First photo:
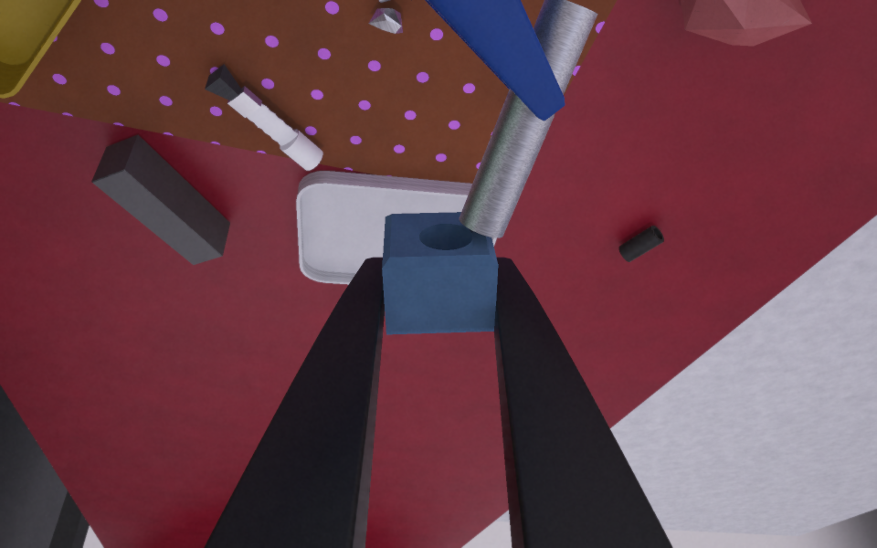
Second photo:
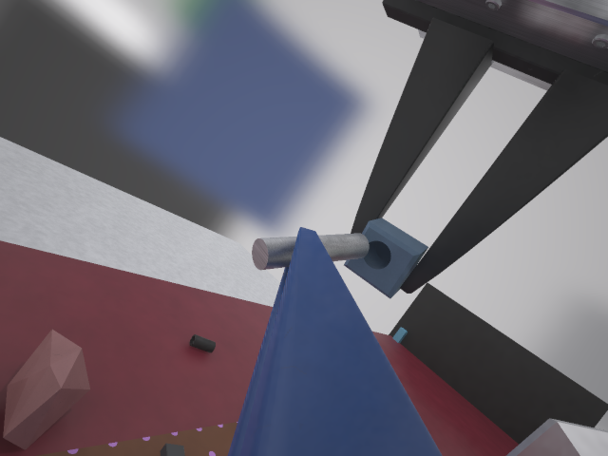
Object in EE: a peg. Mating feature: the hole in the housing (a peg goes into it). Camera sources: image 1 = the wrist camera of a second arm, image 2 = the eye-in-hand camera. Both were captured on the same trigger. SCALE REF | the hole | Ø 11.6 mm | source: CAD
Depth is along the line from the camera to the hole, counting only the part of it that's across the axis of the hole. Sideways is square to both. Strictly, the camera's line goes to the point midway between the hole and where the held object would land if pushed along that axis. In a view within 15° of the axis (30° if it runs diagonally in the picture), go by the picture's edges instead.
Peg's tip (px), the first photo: (481, 226)
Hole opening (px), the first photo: (446, 236)
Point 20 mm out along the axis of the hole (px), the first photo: (446, 148)
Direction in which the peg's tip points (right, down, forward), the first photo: [-0.34, 0.86, 0.38]
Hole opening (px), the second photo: (376, 255)
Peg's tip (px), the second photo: (359, 245)
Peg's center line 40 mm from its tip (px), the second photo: (276, 252)
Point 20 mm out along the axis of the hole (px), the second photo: (358, 265)
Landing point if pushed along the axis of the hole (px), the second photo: (361, 245)
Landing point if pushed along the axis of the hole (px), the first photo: (480, 235)

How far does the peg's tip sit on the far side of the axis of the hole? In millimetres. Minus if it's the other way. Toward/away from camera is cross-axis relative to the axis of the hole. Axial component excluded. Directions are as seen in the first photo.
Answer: 0.8

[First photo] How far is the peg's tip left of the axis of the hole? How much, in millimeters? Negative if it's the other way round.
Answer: -7.5

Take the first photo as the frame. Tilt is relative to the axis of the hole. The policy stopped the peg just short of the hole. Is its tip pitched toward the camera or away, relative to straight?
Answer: Its tip is pitched toward the camera.

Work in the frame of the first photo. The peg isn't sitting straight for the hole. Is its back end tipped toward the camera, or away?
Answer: Away

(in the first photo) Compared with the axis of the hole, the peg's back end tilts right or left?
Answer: Right

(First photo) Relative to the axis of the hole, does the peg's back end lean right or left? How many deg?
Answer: Right, 20°
